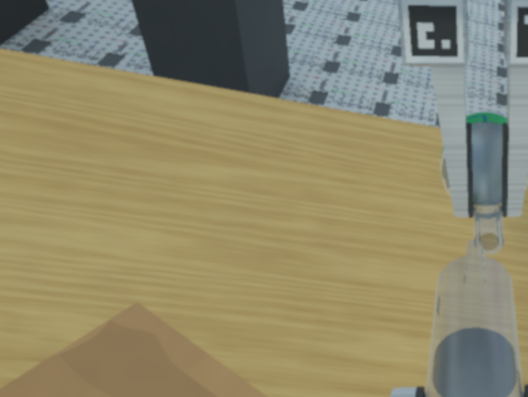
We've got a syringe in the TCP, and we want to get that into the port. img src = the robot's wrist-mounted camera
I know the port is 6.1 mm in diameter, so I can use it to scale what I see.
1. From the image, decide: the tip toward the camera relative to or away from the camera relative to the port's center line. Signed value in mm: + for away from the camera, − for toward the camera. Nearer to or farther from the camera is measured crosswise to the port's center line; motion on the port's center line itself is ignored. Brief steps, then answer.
Tip at [474, 246], port at [489, 241]
Gap along the axis ≈ 2.6 mm
Pushed straight in, it lands at [474, 241]
Its miss has a component of 0.6 px toward the camera
Scale that way ≈ 2.93 px/mm
Offset = 0.6 / 2.93 = 0.2 mm
Answer: -0.2

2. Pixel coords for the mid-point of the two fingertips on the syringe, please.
[474, 396]

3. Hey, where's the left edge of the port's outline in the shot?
[478, 241]

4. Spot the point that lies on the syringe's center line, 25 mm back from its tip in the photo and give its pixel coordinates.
[474, 296]

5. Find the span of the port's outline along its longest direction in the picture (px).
20

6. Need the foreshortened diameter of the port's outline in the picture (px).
18

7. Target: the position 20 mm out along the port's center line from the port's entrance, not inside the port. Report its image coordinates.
[490, 279]

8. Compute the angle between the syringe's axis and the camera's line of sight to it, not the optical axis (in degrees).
31
